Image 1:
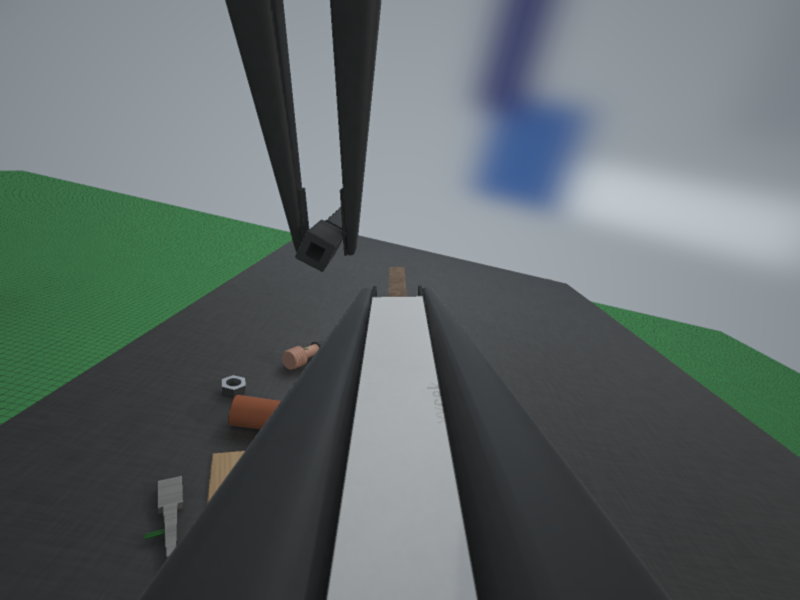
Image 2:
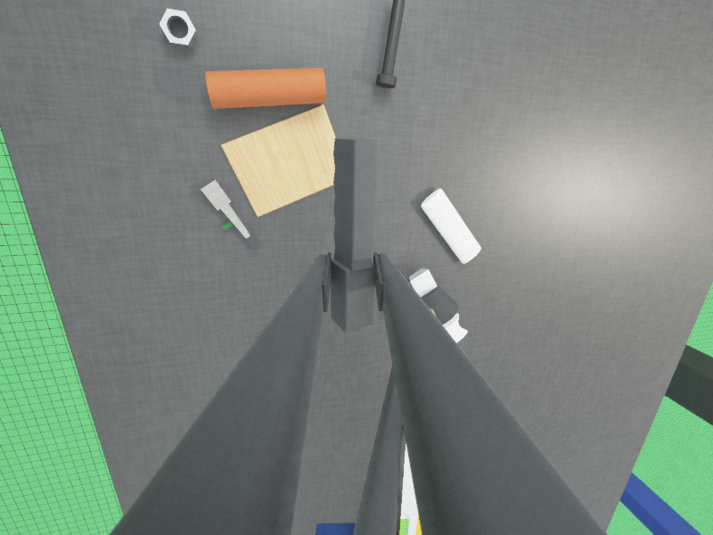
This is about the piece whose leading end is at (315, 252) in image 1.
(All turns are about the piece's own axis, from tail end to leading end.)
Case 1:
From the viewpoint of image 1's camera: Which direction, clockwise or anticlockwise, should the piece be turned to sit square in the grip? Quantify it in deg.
30.0° anticlockwise
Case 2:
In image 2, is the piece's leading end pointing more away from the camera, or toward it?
Away
